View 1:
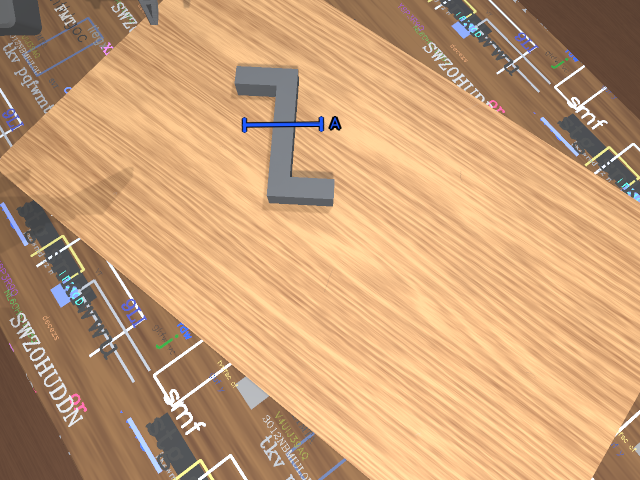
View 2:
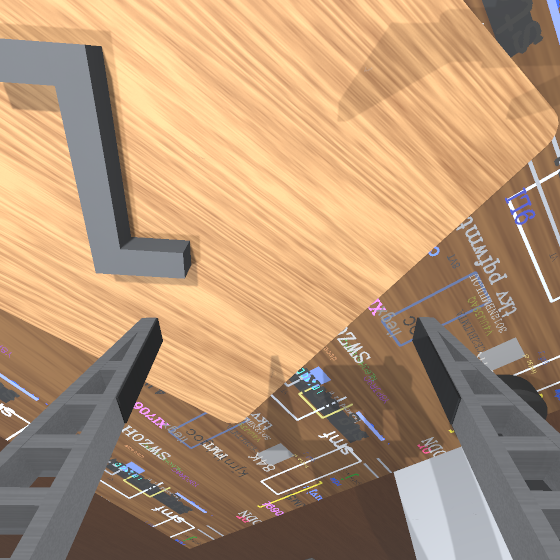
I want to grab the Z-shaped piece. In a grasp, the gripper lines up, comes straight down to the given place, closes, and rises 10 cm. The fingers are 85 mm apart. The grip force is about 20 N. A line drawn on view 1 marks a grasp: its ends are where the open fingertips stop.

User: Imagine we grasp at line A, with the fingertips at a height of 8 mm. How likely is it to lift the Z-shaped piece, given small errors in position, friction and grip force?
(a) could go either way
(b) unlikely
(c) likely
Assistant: c
